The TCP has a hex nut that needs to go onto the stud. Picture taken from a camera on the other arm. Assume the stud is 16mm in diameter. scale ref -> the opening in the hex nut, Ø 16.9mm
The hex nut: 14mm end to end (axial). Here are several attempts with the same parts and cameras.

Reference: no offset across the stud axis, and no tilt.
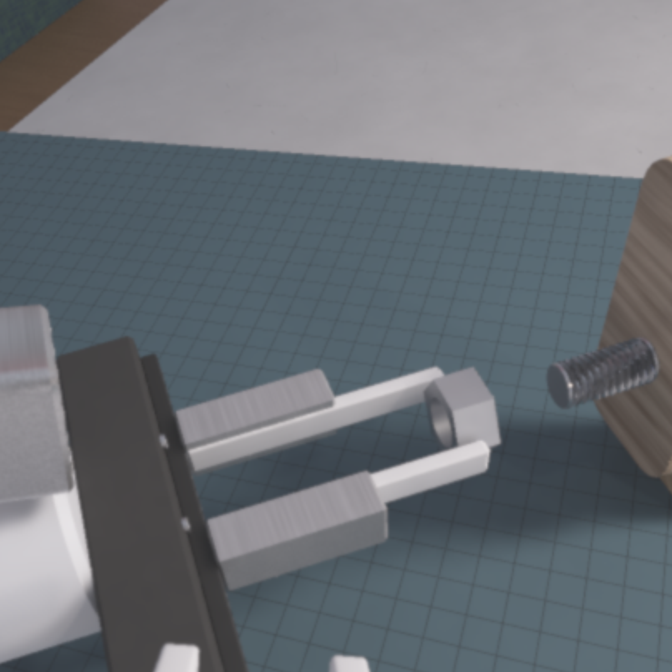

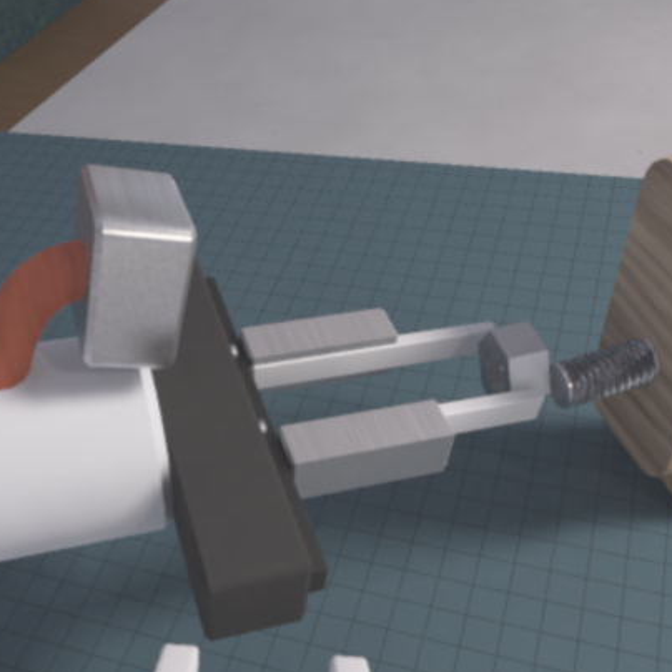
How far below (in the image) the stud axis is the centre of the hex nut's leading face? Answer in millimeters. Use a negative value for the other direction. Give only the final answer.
-9.8
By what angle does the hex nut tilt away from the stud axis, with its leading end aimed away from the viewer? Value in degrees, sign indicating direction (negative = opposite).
0
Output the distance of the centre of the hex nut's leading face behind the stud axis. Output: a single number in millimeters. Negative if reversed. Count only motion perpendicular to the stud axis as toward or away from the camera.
11.6
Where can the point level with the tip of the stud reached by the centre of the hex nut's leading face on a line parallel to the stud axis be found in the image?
[534, 362]

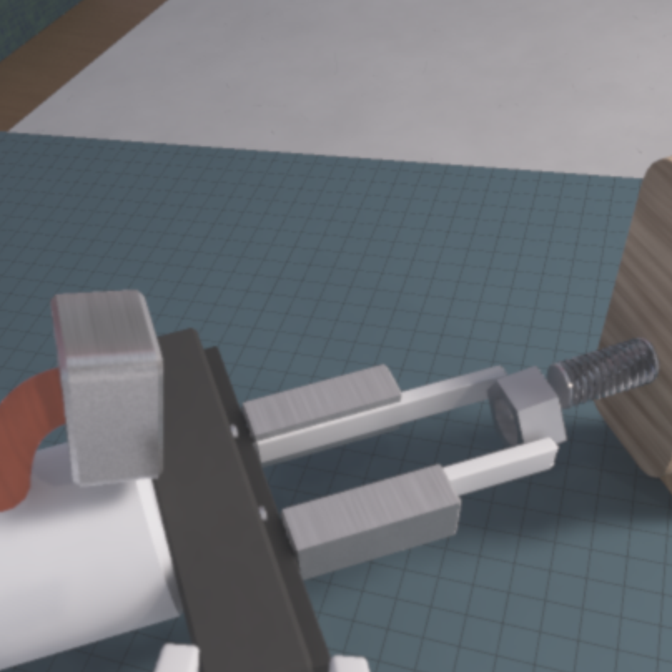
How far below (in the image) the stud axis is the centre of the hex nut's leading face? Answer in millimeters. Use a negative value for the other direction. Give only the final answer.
5.2
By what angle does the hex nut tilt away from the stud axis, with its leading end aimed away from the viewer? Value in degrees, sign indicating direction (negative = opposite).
-4
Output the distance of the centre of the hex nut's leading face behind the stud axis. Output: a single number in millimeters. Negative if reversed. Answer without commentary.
2.3
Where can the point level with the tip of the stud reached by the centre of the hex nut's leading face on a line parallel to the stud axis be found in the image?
[559, 402]

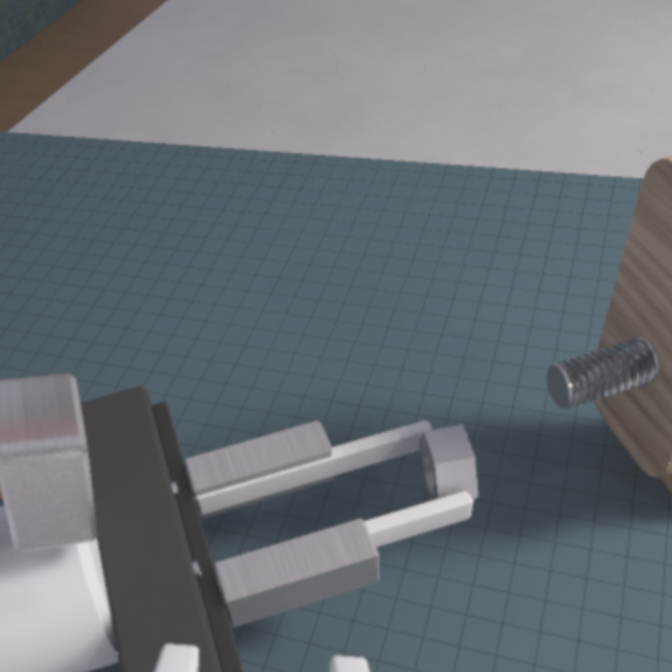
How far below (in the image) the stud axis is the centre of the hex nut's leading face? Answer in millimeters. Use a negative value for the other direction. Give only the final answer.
15.9
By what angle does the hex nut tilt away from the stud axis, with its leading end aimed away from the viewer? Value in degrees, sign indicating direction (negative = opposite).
-5
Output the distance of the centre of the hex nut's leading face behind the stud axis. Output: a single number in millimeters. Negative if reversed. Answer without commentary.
23.2
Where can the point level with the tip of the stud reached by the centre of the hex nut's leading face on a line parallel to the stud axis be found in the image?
[543, 440]

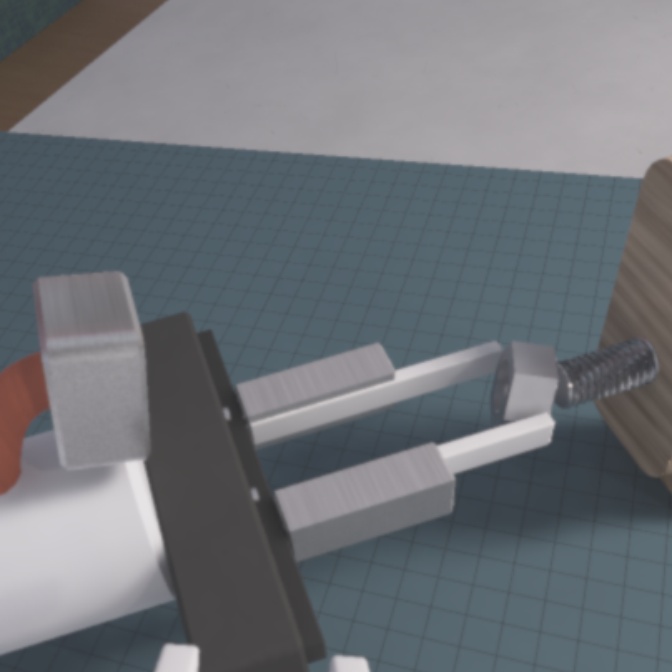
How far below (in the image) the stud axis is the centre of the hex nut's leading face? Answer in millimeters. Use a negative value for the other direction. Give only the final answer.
0.3
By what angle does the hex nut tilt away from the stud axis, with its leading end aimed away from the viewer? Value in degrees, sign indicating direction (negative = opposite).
-6
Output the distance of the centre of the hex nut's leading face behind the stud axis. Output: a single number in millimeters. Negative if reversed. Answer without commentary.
-1.6
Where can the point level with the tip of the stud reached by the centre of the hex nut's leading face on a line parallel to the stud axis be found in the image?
[560, 386]

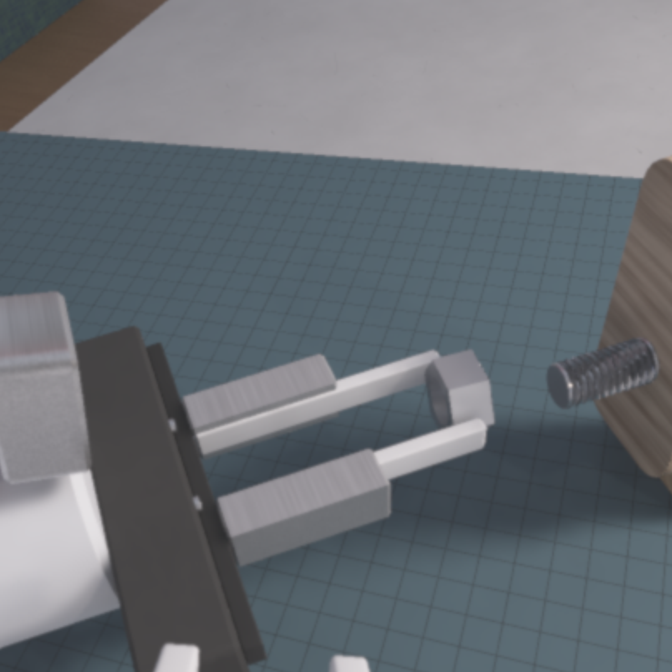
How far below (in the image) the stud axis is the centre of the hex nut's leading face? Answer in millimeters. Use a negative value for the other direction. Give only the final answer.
-6.1
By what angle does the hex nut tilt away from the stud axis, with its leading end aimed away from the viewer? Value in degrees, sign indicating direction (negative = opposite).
-2
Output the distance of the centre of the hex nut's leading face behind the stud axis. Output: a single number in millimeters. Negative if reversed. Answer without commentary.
9.9
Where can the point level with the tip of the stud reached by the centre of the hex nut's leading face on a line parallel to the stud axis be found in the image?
[539, 372]

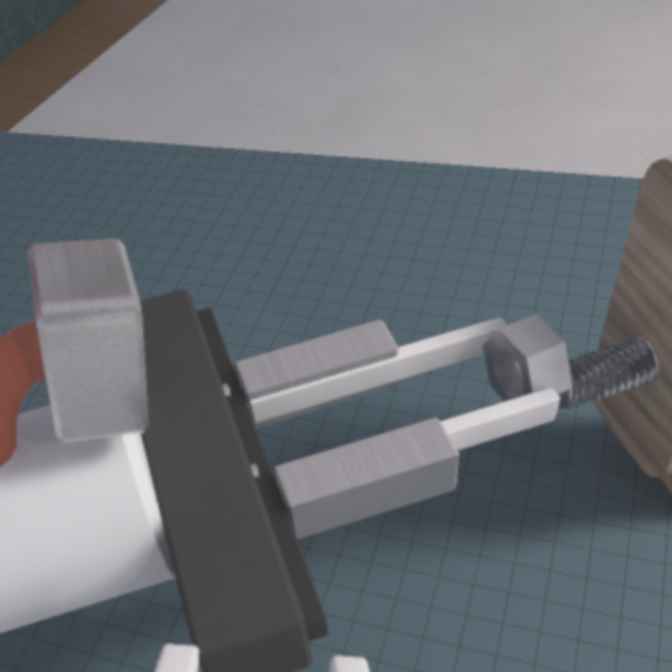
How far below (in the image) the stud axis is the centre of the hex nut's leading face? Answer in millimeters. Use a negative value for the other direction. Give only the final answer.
-10.1
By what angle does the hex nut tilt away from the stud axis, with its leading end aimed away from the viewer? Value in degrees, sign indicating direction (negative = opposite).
5
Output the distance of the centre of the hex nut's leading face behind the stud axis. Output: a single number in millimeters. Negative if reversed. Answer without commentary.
-4.3
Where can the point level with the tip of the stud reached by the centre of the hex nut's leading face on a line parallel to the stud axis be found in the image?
[554, 354]

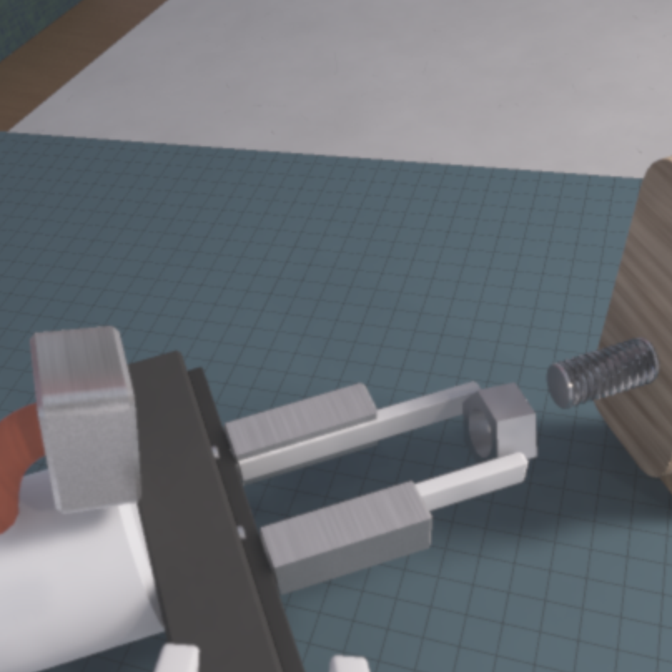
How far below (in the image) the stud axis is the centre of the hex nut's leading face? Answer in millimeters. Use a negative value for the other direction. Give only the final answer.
8.0
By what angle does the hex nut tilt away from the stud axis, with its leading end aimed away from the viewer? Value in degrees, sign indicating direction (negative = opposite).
5
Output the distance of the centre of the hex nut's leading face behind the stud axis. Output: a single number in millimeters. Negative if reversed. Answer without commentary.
11.7
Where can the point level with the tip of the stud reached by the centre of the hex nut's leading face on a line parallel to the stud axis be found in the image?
[549, 414]
